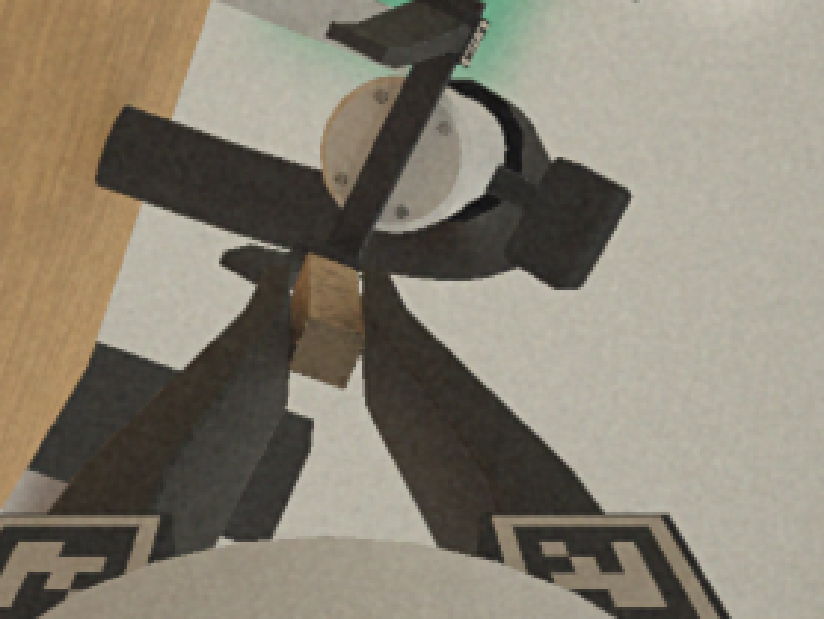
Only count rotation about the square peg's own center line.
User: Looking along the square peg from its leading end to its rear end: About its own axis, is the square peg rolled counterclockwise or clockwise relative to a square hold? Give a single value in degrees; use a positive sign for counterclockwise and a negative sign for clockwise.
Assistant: 21.4
